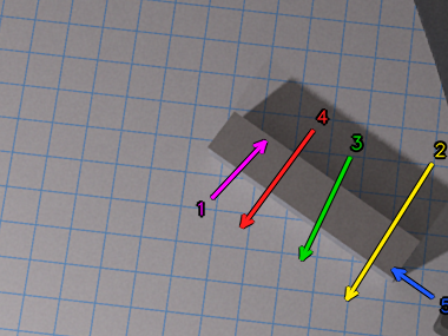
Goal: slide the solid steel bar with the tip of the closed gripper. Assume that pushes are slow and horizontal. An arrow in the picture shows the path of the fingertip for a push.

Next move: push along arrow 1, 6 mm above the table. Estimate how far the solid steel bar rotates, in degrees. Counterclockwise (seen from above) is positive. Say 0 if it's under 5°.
-25
